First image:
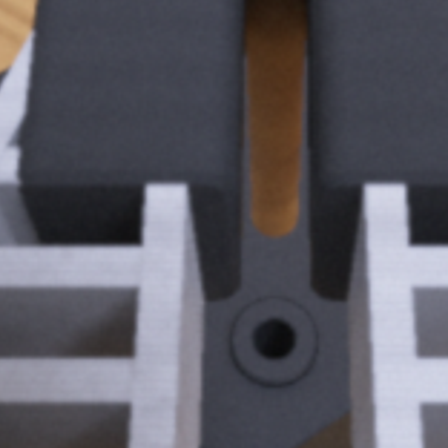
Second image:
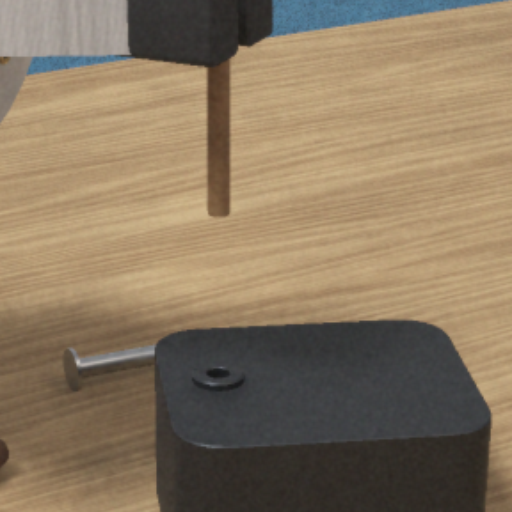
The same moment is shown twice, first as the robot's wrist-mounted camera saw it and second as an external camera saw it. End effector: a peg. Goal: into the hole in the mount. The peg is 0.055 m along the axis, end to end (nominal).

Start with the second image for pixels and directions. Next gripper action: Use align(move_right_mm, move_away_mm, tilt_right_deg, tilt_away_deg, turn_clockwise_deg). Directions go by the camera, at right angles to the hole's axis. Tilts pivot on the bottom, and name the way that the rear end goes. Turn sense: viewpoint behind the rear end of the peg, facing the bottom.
align(0.0, 0.1, 0, 0, 0)
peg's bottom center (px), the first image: (274,215)
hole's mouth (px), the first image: (274,338)
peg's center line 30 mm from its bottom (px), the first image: (275,40)
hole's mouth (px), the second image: (218,372)
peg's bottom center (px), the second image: (218,213)
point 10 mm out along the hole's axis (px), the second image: (218,326)
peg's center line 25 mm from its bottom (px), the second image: (218,86)
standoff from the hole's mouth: 33.7 mm
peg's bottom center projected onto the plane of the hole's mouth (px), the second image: (218,372)
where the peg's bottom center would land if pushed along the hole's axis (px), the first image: (275,338)
